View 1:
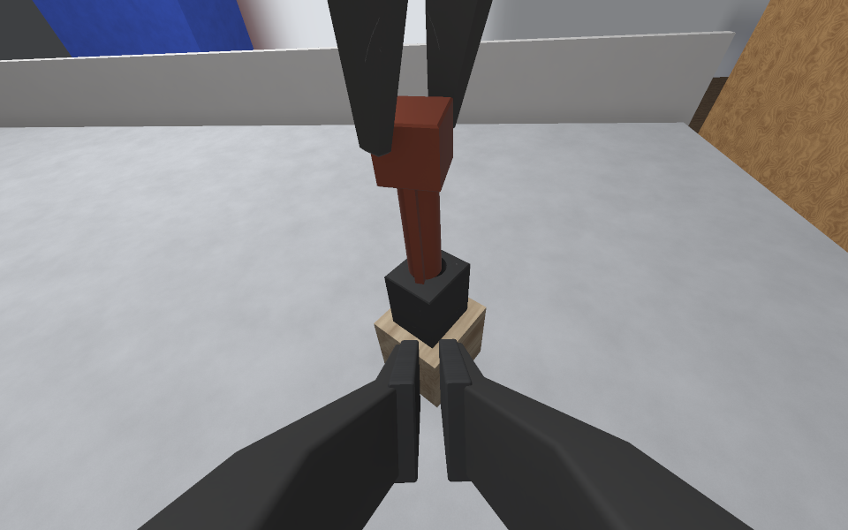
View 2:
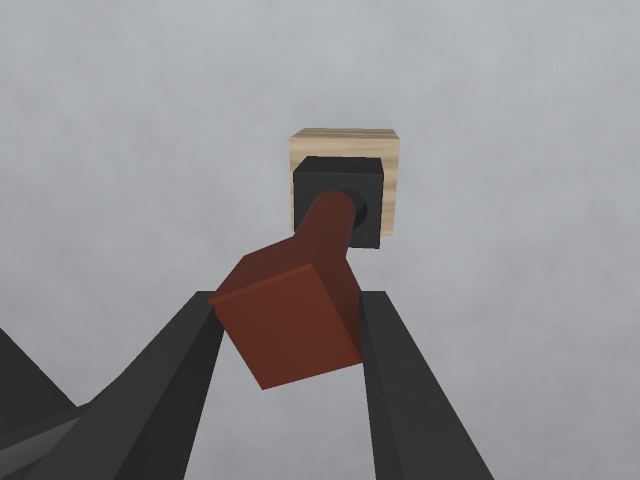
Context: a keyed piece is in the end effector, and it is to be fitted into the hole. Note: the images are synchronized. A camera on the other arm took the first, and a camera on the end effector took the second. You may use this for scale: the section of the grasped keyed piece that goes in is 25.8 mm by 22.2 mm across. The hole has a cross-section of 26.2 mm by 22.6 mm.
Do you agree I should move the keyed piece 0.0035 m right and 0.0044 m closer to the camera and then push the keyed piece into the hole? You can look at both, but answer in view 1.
No. That move goes the wrong way. Swing the keyed piece's back end 3 degrees farther from the camera, pivoting on its tip. Twist it 26 degrees clockwise, as seen from its back end. Shift the keyed piece 0.0035 m right and 0.0044 m farther from the camera. Then push it straight in.
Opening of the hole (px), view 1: (430, 265)
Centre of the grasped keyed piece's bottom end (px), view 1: (425, 266)
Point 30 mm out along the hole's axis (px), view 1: (428, 231)
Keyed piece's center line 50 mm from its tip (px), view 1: (419, 205)
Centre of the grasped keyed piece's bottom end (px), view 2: (333, 212)
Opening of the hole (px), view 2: (344, 210)
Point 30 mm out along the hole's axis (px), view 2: (341, 229)
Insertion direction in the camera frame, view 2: [0.11, -0.35, 0.93]
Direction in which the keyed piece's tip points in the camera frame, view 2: [0.16, -0.38, 0.91]
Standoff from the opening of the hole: 0.0036 m
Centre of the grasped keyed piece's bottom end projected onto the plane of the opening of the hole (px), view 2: (333, 210)
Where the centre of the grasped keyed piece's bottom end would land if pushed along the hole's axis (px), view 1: (425, 270)
